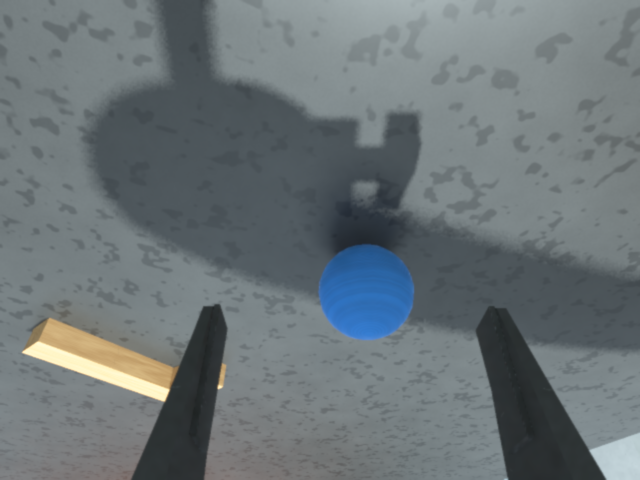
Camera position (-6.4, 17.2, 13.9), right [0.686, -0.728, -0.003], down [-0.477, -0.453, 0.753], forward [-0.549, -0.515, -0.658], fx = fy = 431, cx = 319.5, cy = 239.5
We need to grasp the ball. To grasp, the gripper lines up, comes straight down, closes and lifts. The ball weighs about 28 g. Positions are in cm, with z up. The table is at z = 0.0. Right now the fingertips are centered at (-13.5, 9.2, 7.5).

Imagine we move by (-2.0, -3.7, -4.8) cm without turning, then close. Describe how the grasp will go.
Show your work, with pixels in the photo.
Open fingertips: (287, 267) and (458, 269)
Their height above the table: 2.7 cm
Way in: clear.
The fingers overlap it by 0.8 cm from their tips.
They meet a corner or a slope.
That's too steep for friction to hold.
Answer: It slips out as the fingers close.
